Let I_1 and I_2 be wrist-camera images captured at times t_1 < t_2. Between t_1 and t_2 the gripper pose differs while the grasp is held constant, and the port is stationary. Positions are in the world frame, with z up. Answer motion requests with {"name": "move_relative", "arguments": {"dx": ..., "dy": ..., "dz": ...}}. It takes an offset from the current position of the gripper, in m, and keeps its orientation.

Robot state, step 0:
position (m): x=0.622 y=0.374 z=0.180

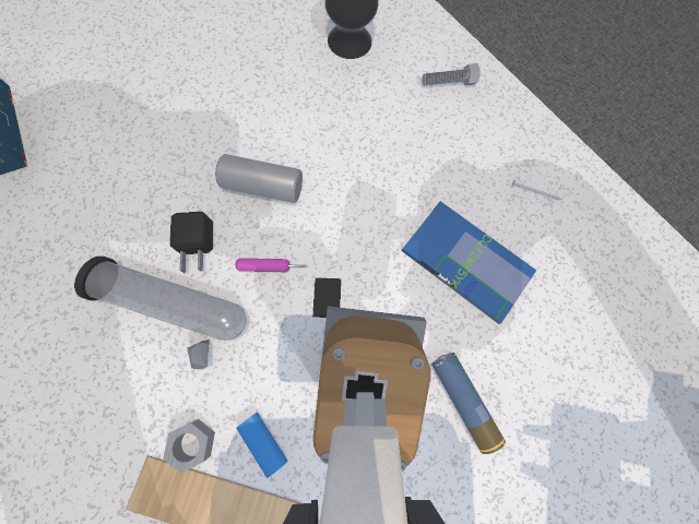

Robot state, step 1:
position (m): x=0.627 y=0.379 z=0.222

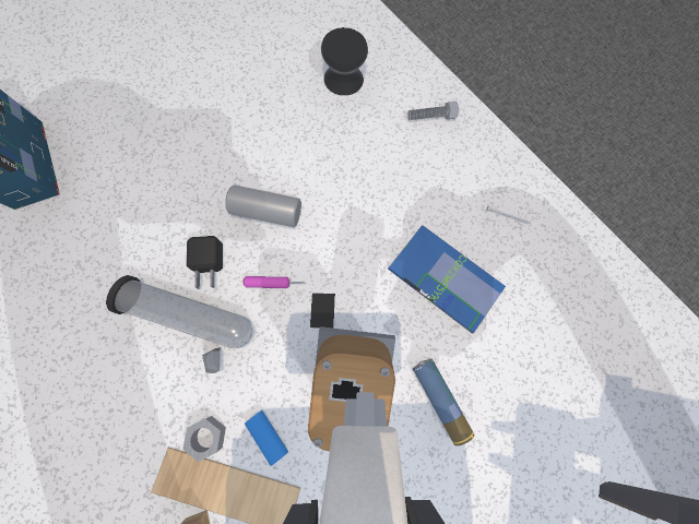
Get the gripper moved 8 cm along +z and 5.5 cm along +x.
{"name": "move_relative", "arguments": {"dx": 0.055, "dy": 0.000, "dz": 0.080}}
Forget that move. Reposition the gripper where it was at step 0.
{"name": "move_relative", "arguments": {"dx": -0.005, "dy": -0.005, "dz": -0.042}}
